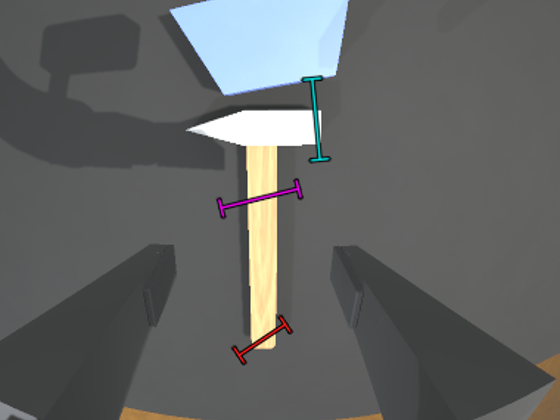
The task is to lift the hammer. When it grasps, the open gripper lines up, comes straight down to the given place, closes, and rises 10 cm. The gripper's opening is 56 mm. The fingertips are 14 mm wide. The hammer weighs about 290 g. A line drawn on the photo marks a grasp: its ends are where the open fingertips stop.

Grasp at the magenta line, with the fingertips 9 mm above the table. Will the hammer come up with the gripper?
Yes.
